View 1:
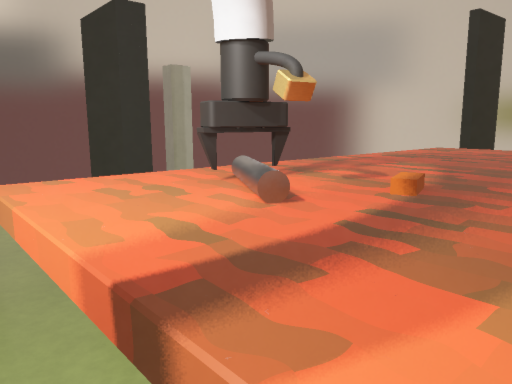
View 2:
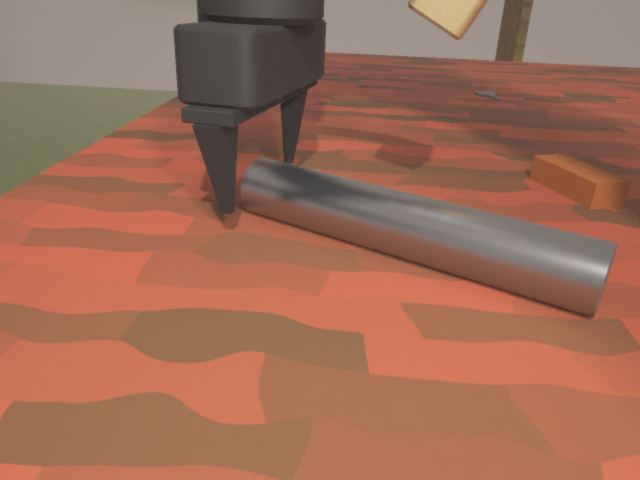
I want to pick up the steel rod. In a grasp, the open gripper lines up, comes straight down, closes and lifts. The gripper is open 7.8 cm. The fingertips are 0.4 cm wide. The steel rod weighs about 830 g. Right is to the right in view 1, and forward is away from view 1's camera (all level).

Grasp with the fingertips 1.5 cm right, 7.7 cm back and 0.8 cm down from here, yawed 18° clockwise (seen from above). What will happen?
It's held firmly, and lifts cleanly.
